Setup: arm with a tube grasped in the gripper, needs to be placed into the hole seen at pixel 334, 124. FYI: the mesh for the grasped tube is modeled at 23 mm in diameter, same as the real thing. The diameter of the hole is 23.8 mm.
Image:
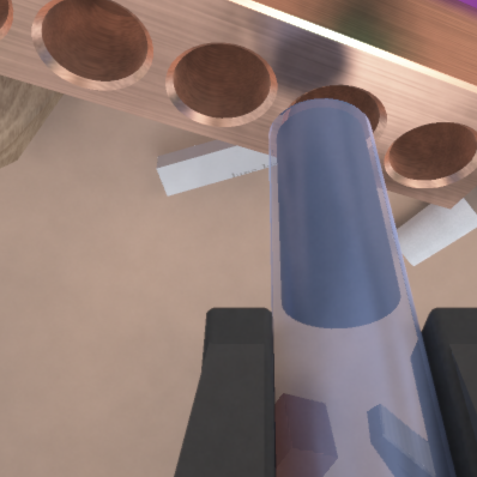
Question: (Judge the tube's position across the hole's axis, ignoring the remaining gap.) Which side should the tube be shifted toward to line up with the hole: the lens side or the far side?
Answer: the far side

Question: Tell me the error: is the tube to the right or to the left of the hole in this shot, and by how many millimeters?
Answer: To the left, 3.8 millimeters

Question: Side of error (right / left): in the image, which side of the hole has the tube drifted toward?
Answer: Left

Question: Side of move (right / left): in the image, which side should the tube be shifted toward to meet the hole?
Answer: Right
